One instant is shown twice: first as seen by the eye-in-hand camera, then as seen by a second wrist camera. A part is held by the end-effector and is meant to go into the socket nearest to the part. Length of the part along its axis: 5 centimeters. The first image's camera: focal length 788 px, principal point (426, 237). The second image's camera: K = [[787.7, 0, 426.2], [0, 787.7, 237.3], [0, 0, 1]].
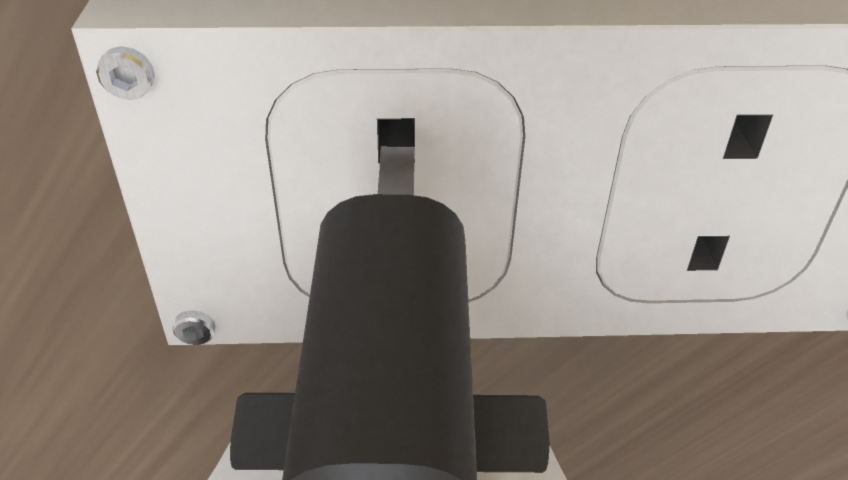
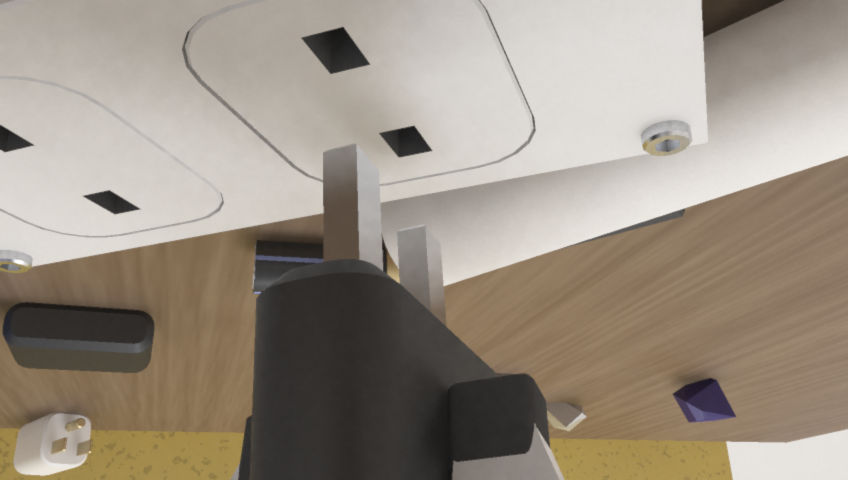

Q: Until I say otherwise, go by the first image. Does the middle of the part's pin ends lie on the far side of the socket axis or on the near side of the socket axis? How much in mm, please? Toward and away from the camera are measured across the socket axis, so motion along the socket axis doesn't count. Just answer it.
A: near side, 4.7 mm
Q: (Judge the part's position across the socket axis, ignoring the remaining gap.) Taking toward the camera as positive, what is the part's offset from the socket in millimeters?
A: 4.7 mm
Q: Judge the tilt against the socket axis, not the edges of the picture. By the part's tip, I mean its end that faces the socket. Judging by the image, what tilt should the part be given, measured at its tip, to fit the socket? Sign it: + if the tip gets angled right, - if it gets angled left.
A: -2°
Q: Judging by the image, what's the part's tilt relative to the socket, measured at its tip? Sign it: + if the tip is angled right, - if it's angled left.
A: 2°
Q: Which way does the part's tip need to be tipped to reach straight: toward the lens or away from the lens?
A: Away from the lens, by 2°.
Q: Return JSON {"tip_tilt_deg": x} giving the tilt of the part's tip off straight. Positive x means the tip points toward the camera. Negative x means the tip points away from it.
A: {"tip_tilt_deg": 2}
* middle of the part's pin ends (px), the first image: (399, 231)
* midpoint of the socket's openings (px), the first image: (397, 203)
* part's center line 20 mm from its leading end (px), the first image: (394, 352)
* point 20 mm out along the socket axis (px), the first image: (399, 302)
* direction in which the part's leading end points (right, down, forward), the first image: [0.00, -0.68, 0.73]
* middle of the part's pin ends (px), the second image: (388, 199)
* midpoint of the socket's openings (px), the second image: (374, 101)
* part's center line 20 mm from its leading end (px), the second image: (395, 355)
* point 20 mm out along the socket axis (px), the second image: (375, 249)
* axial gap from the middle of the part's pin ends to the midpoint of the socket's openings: 11.6 mm
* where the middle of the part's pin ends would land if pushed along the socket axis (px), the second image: (387, 119)
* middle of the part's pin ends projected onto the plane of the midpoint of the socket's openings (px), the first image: (397, 178)
